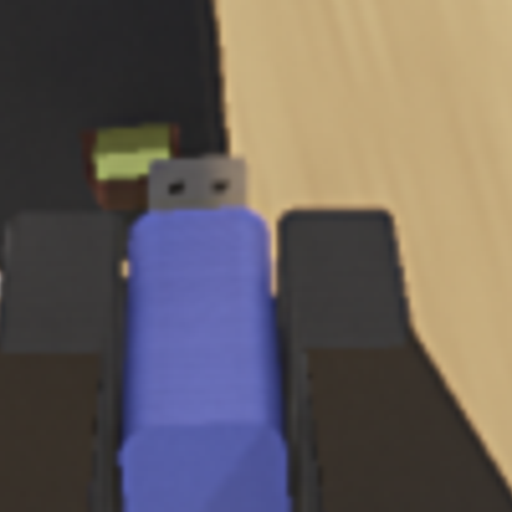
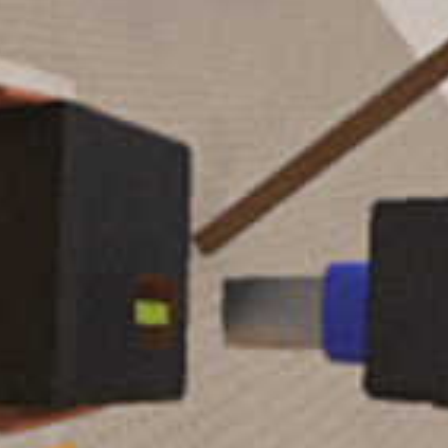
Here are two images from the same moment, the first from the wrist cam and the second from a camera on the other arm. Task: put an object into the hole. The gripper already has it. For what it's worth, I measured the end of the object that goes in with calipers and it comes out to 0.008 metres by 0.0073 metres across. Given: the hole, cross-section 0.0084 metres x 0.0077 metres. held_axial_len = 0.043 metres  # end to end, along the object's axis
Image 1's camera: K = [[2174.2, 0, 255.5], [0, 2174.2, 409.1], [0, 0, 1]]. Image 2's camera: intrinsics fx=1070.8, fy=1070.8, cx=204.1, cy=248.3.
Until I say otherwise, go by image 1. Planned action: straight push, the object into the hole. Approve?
Not yet. Shift the object 5.7 mm left and 0.8 mm to the far side. Then slide it straight in.
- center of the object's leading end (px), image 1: (200, 195)
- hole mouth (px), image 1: (133, 168)
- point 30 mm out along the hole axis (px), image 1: (125, 345)
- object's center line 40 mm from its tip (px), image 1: (205, 460)
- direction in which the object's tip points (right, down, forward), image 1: [-0.03, -0.53, 0.85]
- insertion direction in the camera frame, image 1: [-0.03, -0.53, 0.85]
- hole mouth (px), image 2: (157, 313)
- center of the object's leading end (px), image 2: (236, 314)
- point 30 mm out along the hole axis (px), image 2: (431, 314)
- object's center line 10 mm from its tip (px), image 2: (322, 314)
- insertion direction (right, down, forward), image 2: [-0.88, 0.03, 0.48]
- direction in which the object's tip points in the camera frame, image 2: [-0.88, 0.03, 0.48]
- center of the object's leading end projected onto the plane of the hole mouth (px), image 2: (184, 314)
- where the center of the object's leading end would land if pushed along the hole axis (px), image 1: (200, 161)

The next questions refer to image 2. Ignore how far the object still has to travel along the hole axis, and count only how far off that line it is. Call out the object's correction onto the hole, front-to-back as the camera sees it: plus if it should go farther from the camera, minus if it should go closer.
-5.8 mm

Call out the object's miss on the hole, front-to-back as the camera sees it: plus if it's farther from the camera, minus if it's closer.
+5.8 mm
